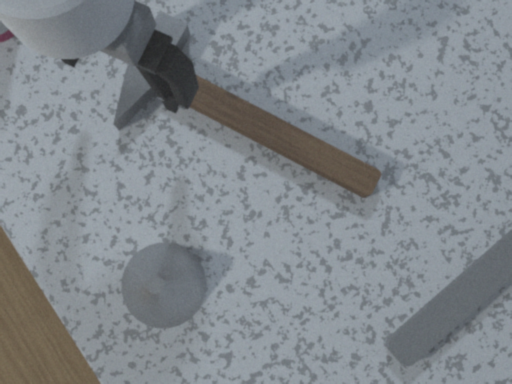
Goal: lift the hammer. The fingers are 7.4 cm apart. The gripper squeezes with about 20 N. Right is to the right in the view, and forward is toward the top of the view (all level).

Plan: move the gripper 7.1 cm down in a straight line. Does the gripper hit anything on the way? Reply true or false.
true
